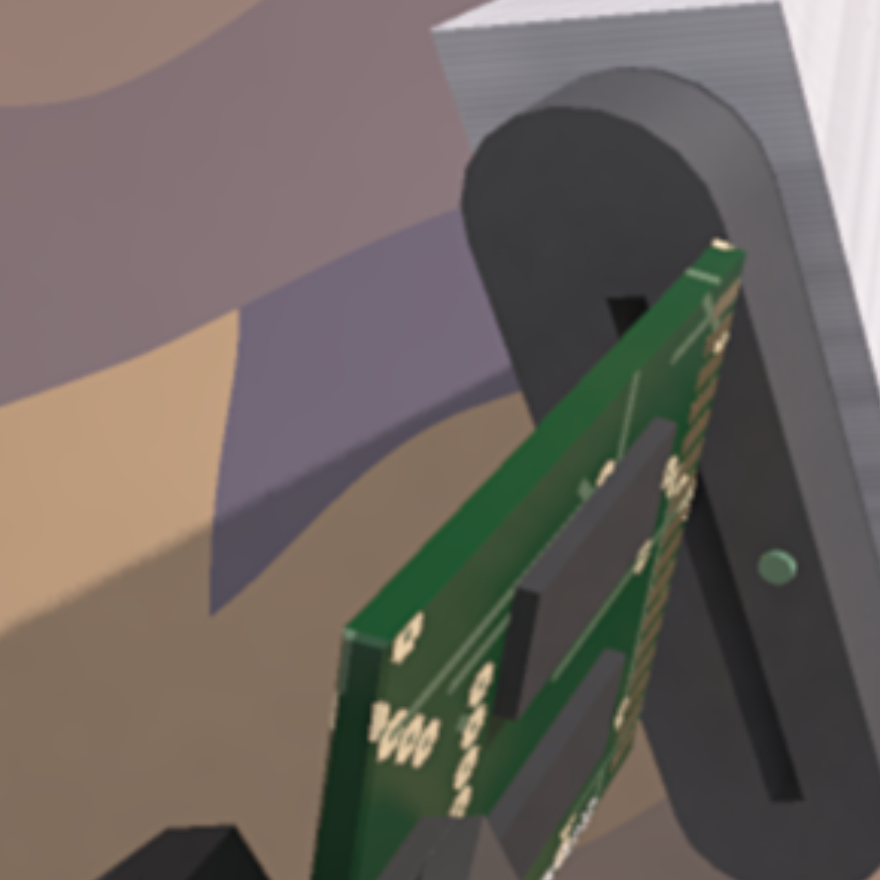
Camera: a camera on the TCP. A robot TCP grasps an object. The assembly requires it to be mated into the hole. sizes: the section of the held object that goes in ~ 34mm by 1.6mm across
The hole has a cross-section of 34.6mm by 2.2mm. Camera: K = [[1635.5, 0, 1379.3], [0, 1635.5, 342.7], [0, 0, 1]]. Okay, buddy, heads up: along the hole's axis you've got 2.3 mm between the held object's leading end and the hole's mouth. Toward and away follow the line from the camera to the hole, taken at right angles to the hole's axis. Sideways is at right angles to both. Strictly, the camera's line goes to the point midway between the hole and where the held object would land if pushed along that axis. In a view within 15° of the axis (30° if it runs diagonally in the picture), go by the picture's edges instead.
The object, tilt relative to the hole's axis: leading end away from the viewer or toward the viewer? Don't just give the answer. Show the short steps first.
If it were straight, the object would be seen about 40° from end-on
It's seen about 38° from end-on
Its rear end leans 40 - 38 = 2° toward the viewer, so its leading end points away from the viewer
=> Away
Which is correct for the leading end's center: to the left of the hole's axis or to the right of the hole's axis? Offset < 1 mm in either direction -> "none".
Left
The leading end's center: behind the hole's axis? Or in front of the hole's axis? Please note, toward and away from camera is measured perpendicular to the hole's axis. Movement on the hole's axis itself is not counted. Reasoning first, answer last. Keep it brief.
Leading end at (671, 512), hole at (713, 569)
Gap along the axis ≈ 2.3 mm
Pushed straight in, it lands at (689, 491)
Its miss has a component of 52.1 px toward the viewer
Scale that way ≈ 14.08 px/mm
Offset = 52.1 / 14.08 = 3.7 mm
=> In front
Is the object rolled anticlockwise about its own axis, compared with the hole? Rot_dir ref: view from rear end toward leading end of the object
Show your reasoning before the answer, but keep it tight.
Across its leading end, its midline runs from (657, 508) to (686, 517)
Matched to the hole, that would run from (657, 514) to (686, 511)
So it's rolled about 26° clockwise
=> No
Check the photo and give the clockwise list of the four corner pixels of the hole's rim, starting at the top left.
(605, 297), (645, 295), (805, 801), (770, 802)
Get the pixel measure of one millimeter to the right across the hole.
17.8
